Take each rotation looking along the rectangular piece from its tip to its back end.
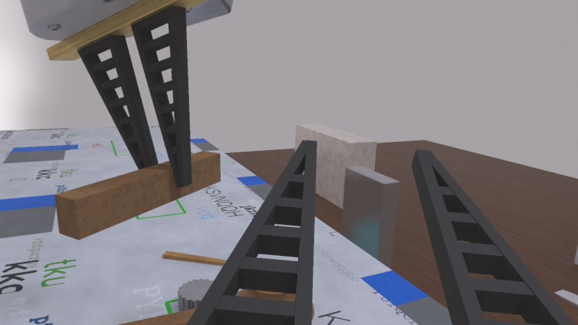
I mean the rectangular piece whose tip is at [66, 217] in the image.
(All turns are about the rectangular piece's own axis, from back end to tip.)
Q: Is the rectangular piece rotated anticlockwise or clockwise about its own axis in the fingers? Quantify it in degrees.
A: clockwise, 17 deg
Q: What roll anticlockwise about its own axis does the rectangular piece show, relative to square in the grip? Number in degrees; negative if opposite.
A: -17
